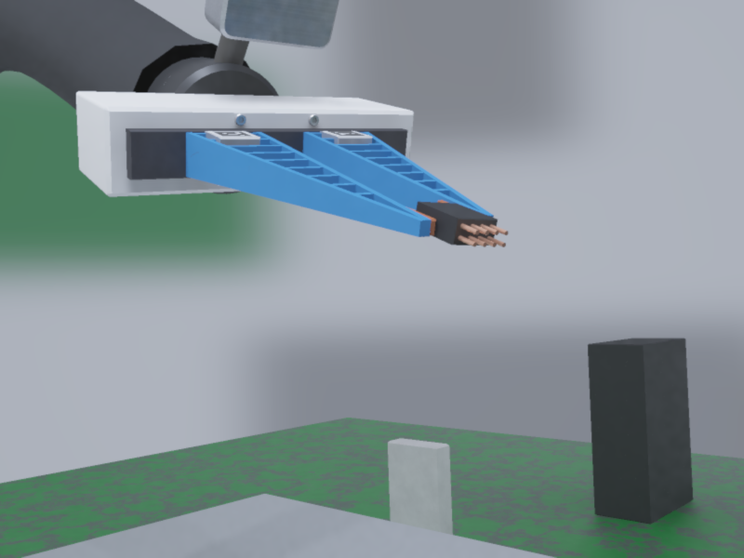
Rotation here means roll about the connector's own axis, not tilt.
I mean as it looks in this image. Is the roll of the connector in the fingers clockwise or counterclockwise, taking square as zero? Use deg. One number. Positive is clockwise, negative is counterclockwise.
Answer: 5
